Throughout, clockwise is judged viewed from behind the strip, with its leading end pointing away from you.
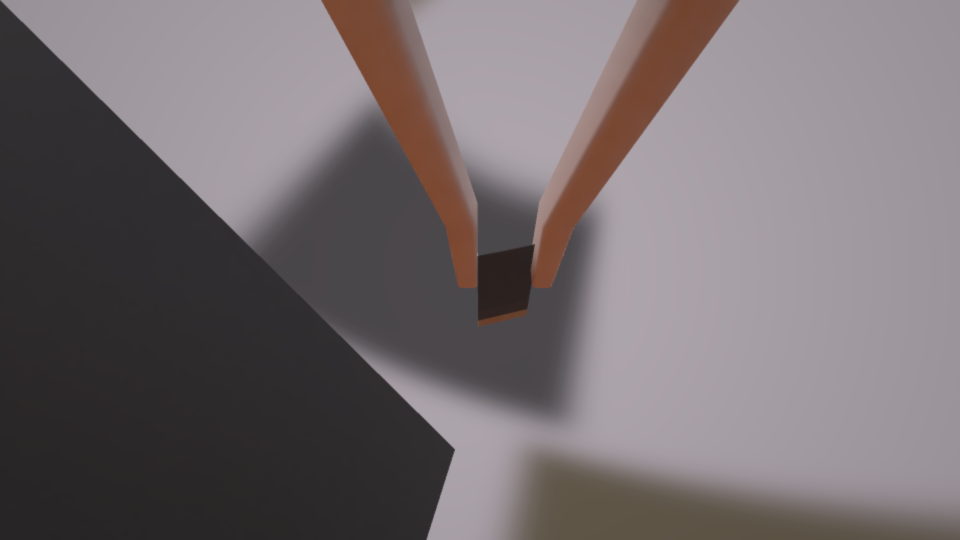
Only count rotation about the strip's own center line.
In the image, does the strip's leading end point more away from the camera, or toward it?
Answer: Away

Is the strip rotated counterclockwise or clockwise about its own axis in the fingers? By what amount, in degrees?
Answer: Counterclockwise, 15°
